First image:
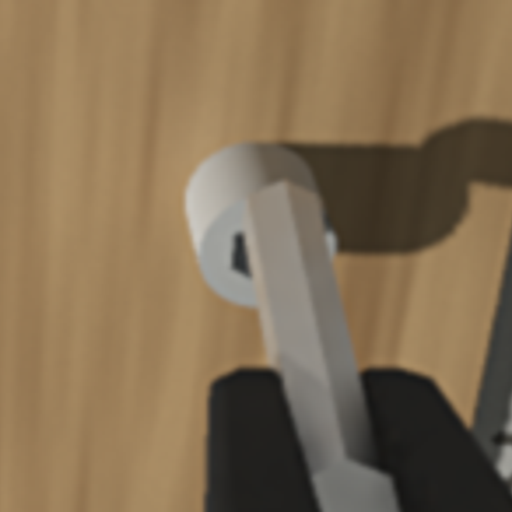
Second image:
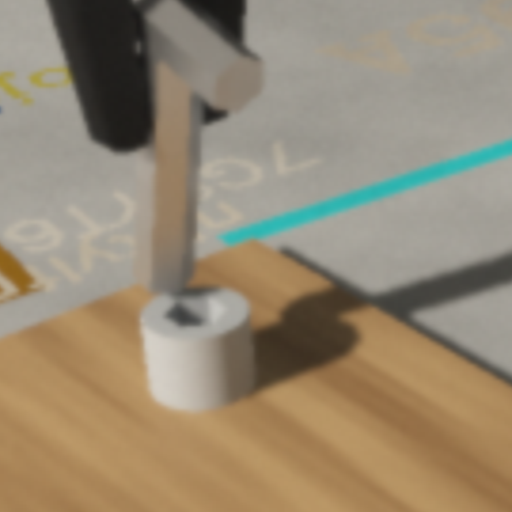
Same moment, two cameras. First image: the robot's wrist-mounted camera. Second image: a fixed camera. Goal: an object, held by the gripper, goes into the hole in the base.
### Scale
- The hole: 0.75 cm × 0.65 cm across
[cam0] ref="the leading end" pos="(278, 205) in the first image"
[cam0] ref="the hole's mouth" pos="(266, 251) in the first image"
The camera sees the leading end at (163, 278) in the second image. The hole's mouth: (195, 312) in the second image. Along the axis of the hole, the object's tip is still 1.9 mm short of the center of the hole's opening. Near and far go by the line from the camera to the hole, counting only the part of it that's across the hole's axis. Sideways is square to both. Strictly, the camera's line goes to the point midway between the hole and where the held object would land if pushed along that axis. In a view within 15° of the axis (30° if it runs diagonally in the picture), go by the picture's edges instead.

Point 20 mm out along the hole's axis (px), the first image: (306, 381)
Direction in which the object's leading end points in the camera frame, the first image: [-0.01, -0.71, 0.70]
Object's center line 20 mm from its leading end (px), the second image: (169, 140)
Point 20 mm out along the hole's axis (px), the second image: (176, 156)
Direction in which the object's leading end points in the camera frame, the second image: [-0.11, 0.70, 0.71]
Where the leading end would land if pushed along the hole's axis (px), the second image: (165, 292)
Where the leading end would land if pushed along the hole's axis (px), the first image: (274, 193)

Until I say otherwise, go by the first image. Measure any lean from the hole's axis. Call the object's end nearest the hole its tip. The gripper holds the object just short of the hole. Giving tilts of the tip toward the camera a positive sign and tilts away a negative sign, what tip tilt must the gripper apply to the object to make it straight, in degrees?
-13.2°

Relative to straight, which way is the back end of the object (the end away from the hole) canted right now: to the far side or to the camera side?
Far side

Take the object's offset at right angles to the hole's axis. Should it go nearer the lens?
No

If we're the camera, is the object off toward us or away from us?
toward us

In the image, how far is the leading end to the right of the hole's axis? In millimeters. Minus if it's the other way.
2

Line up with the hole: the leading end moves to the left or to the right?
Left

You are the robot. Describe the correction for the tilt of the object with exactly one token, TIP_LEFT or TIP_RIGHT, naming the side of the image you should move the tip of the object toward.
TIP_LEFT

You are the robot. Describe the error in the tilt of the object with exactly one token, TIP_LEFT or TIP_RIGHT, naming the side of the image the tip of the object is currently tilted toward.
TIP_RIGHT
